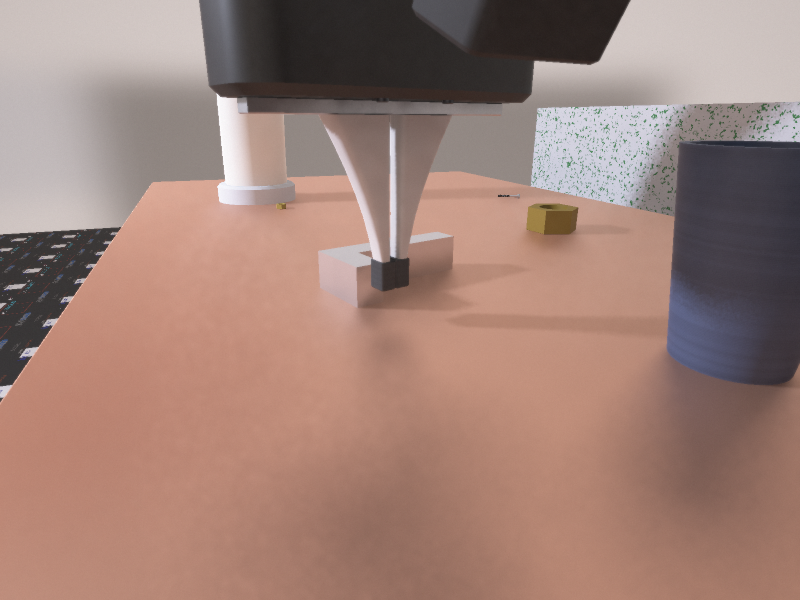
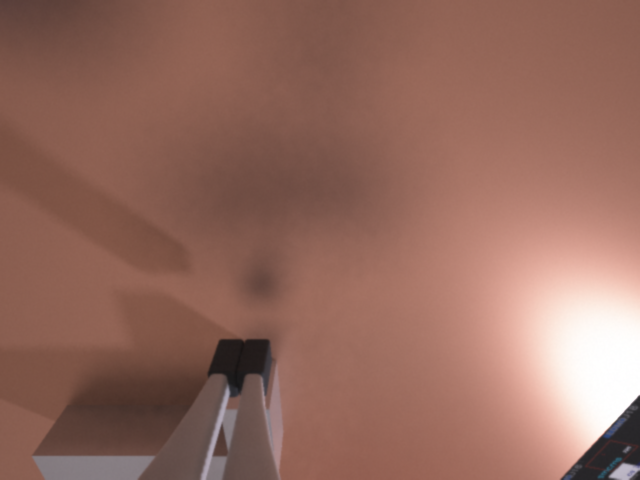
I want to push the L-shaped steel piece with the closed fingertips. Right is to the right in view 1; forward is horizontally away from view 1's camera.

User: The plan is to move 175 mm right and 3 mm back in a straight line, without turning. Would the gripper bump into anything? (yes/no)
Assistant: yes
